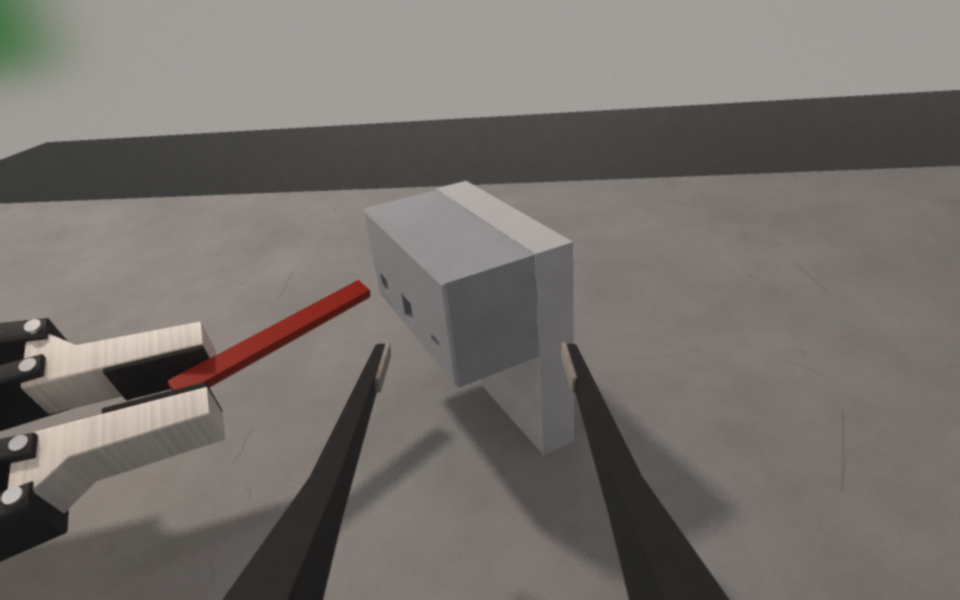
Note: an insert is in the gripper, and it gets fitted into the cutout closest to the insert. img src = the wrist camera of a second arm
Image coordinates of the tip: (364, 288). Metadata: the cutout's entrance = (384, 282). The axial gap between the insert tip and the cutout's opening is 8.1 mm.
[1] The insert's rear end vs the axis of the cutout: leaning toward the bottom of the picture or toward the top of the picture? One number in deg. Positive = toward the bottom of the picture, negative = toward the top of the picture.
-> 10
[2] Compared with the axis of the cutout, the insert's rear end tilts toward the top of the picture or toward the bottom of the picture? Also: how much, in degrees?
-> Down, 10°
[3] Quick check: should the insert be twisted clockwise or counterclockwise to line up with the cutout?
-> counterclockwise
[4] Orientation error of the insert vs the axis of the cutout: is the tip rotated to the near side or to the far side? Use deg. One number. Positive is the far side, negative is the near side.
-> 18
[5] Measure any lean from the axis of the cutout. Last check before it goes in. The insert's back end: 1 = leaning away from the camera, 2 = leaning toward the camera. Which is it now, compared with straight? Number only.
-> 2
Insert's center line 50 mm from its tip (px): (245, 353)
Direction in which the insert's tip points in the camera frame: [0.67, -0.44, 0.60]
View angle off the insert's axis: 62°
